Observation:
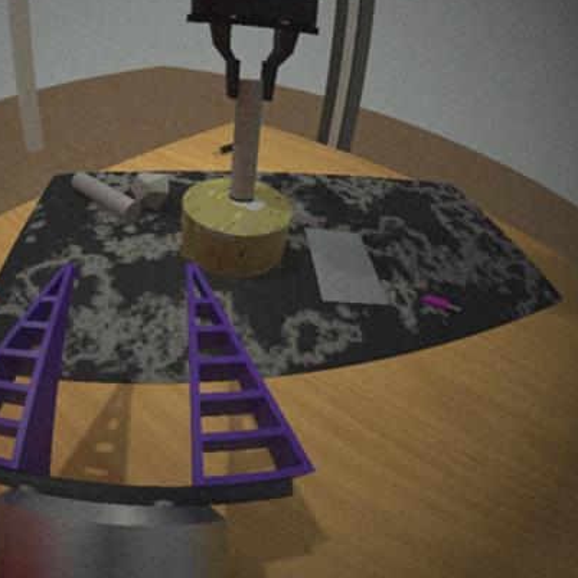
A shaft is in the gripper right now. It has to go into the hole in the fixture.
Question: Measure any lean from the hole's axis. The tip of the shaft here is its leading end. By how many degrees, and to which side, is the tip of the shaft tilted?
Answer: 1.8° to the right

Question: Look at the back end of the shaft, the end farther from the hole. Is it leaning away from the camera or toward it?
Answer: Away
